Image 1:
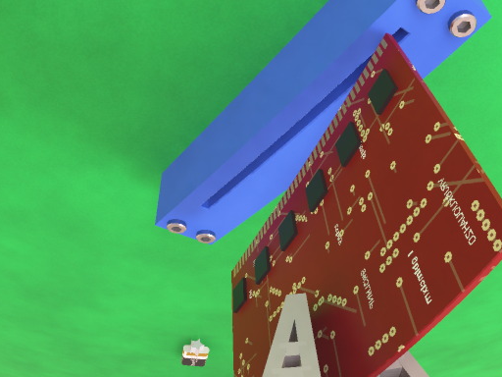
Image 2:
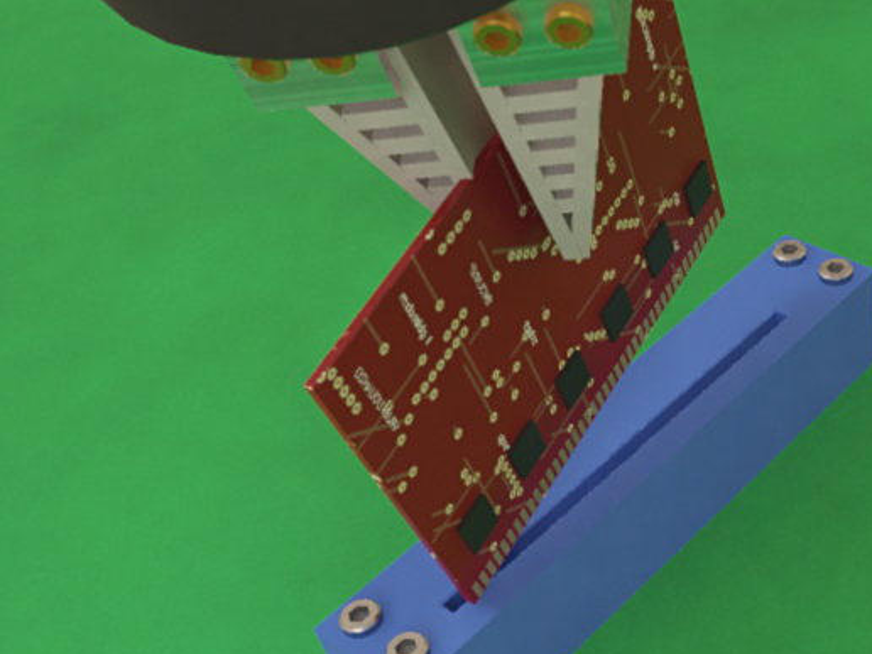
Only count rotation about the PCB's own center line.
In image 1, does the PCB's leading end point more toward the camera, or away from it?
Away

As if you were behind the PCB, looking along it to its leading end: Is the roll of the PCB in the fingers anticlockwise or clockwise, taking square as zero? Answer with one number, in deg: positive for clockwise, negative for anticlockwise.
27

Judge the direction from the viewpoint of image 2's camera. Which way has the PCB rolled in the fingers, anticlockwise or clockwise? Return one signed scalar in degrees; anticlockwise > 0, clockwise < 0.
-27

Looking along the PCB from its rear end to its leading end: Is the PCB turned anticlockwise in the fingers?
No

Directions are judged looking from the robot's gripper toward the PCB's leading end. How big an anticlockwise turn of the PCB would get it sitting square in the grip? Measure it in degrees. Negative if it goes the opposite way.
27
